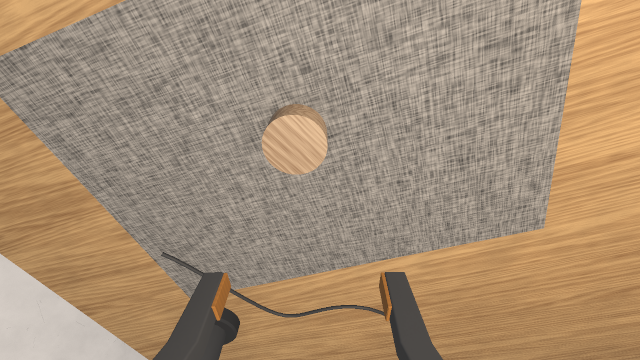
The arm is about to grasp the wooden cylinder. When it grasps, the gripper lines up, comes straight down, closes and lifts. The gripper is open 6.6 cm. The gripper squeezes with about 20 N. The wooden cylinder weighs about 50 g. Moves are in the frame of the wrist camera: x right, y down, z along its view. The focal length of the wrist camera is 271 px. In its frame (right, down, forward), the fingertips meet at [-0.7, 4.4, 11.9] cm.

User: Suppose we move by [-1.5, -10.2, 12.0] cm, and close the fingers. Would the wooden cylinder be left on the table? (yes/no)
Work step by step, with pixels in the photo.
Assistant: Open fingertips: [257, 113] and [332, 112]
Their height above the table: 2.0 cm
Way in: clear.
The fingers overlap it by 1.0 cm from their tips.
They meet a corner or a slope.
That's too steep for friction to hold.
Answer: yes

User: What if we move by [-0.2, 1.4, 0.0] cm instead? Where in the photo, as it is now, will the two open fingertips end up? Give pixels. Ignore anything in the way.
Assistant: [225, 311] and [375, 312]

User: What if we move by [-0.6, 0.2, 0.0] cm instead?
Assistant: [216, 284] and [366, 284]

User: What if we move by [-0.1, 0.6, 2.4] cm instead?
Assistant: [241, 273] and [366, 273]

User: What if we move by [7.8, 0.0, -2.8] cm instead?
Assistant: [432, 309] and [632, 309]

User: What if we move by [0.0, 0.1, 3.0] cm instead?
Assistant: [247, 261] and [367, 261]

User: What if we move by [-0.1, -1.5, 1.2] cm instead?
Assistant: [235, 238] and [371, 238]

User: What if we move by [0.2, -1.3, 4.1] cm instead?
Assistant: [256, 232] and [368, 231]
